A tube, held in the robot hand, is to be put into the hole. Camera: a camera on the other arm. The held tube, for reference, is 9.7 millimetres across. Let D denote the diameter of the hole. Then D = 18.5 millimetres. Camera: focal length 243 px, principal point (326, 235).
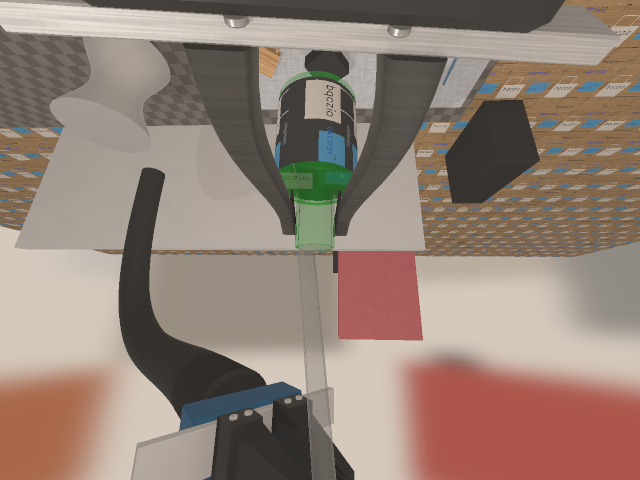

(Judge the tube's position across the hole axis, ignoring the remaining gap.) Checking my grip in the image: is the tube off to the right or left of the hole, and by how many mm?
Left, 4.7 mm
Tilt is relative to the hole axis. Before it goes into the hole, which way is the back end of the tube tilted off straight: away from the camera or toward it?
The back end is tilted 7° toward the camera.
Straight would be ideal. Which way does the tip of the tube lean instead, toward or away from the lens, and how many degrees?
Away from the lens, 7°
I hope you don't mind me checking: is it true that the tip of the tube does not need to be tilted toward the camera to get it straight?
No
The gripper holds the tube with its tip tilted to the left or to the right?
The tip is tilted to the left.
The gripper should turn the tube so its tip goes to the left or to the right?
So the tip goes to the right.
